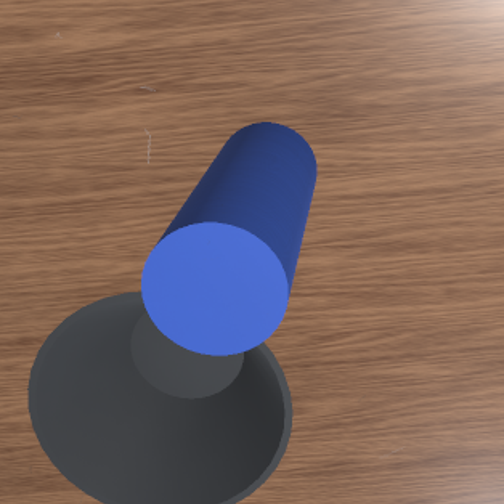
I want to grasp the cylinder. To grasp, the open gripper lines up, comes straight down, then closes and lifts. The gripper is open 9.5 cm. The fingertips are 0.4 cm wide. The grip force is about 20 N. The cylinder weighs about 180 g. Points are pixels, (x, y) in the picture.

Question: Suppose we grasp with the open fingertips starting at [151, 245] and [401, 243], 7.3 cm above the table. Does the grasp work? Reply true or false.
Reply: true
